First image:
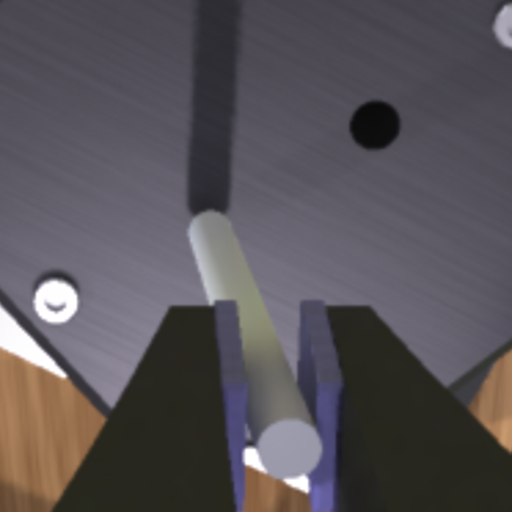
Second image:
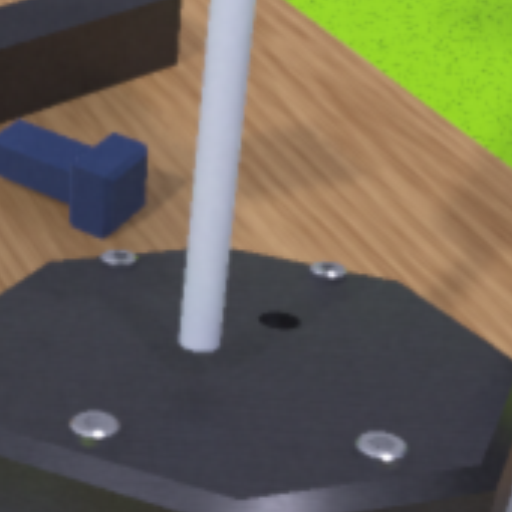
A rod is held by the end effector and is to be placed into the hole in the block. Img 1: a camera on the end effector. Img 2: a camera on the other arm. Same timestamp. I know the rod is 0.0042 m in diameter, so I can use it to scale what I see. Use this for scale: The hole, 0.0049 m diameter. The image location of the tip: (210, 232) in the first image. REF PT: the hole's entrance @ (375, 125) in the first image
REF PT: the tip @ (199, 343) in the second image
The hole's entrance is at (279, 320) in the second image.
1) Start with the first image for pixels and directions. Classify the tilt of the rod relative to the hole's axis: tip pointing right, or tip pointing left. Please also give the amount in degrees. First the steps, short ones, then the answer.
Tip at (210, 232)
50 mm back along its center line: (273, 405)
If it were straight, that would be at (236, 441)
The difference has a component of 45.8 px right
At about 14.58 px/mm, that's 45.8 / 14.58 = 3.1 mm
Its tail end leans asin(3.1 / 50) = 4° that way, so its tip points left
Answer: 4 degrees left

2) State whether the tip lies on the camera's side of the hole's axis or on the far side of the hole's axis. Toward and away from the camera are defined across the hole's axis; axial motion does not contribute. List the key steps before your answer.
The first image: tip at (210, 232), hole at (375, 125)
The second image: tip at (199, 343), hole at (279, 320)
Let g be the gap along the axis, d the offset away from the first image's camera, and s the offset to the right in the first image
s ≈ -17.9 mm
In the first image it looks 1.3 mm out along the axis: 0.26 g + 0.95 d + 0.2 s = 1.3
In the second image it looks -3.3 mm out along the axis: 0.92 g - 0.25 d + 0.32 s = -3.3
Solving: g = 3.8 mm, d = 4.1 mm
Answer: far side

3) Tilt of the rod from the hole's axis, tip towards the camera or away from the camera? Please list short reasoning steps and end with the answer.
Tip at (210, 232)
50 mm back along its center line: (273, 405)
If it were straight, that would be at (236, 441)
The difference has a component of 23.1 px towards the camera
At about 13.44 px/mm, that's 23.1 / 13.44 = 1.7 mm
Its tail end leans asin(1.7 / 50) = 2° that way, so its tip points away from the camera
Answer: away

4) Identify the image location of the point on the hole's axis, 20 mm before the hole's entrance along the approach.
(404, 179)

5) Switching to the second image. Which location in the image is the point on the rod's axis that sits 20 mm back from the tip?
(217, 153)

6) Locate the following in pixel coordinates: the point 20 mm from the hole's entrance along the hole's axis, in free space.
(297, 154)

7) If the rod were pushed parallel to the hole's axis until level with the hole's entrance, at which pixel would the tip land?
(196, 375)

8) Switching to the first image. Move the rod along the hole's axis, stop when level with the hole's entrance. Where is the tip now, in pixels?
(209, 221)

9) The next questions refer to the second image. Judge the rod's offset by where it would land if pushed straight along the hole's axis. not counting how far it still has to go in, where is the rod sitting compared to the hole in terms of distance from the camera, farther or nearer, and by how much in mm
nearer, 16.4 mm

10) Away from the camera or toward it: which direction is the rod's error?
Toward the camera.

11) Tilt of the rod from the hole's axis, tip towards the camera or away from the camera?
towards

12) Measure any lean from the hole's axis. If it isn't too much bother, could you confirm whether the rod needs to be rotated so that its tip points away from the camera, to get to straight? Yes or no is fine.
Yes
